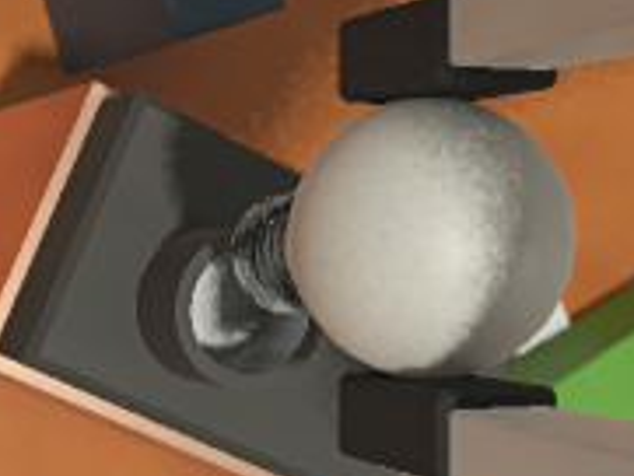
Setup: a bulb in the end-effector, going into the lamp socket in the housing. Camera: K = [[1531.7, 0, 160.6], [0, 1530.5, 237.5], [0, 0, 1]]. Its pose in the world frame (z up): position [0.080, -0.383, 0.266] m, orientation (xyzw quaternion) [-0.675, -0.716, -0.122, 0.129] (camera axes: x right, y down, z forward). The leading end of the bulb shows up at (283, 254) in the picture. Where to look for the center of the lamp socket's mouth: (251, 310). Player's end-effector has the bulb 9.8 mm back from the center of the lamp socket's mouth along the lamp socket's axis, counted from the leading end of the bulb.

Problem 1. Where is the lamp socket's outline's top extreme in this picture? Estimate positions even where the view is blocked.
(255, 246)
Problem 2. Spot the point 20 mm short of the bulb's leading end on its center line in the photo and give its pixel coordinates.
(374, 244)
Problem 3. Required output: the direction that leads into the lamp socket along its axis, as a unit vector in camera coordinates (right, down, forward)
[-0.35, 0.00, 0.94]
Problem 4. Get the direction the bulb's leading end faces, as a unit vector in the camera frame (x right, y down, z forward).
[-0.38, 0.06, 0.92]
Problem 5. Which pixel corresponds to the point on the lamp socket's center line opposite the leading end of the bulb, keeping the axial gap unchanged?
(286, 314)
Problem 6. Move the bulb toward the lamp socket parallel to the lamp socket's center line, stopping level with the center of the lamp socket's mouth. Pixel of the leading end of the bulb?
(248, 253)
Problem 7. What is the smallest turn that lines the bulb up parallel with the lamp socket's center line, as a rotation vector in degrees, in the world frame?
[2, 4, 0]
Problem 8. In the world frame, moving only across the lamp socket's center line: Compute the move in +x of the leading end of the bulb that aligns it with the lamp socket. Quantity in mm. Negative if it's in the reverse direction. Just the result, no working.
6.7
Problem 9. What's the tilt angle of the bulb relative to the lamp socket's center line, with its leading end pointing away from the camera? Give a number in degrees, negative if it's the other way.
-2
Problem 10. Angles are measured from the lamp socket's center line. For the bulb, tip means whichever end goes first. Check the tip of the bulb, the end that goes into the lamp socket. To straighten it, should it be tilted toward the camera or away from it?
Away from it
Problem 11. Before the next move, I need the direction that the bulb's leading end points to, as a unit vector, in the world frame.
[0.06, -0.03, -1.00]
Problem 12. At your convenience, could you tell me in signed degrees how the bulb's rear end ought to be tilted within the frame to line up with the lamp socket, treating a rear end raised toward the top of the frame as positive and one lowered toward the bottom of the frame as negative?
-4°
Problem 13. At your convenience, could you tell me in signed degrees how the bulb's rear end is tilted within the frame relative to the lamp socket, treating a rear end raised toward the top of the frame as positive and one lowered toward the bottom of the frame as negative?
+4°
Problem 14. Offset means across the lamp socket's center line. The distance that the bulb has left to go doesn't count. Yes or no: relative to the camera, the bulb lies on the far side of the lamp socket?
No
